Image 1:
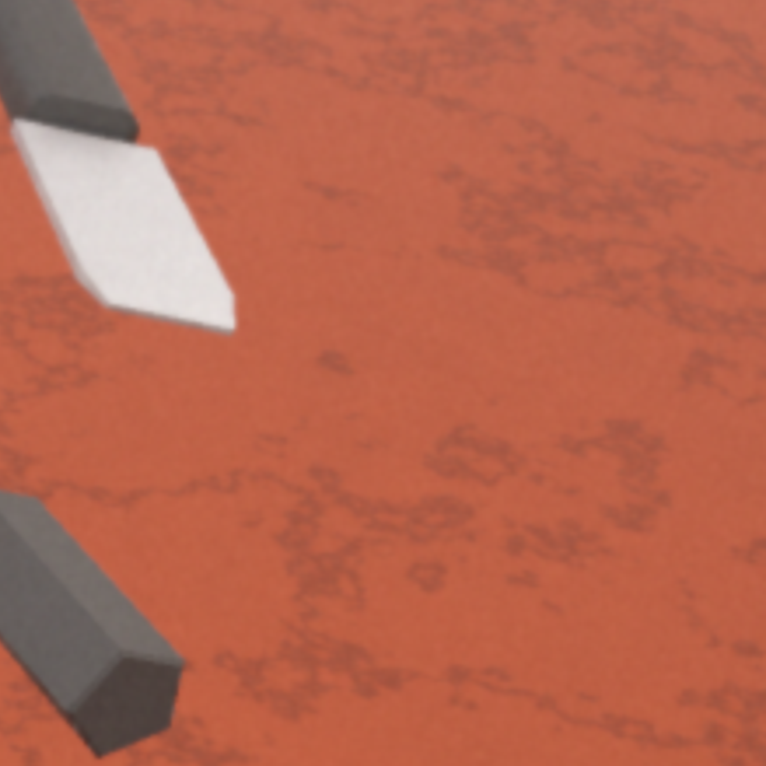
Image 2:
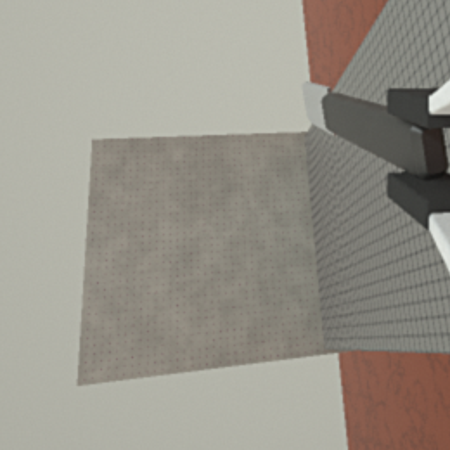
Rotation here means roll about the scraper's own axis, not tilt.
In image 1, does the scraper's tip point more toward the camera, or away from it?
Toward
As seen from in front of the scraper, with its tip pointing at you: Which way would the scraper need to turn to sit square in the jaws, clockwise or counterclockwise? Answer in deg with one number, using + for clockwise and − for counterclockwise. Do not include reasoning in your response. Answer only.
-10
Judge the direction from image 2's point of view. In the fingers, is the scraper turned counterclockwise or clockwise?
Counterclockwise
